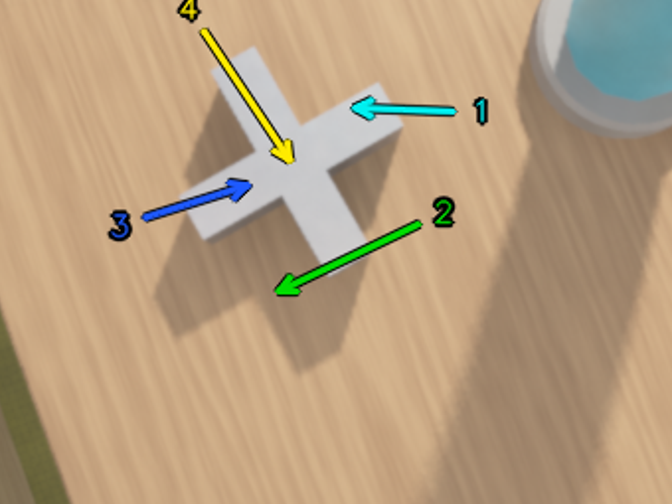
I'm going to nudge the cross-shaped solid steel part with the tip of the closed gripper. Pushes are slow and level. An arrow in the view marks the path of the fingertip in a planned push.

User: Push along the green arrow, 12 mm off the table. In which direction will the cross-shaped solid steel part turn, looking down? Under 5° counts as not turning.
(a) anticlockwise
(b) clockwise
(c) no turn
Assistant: b
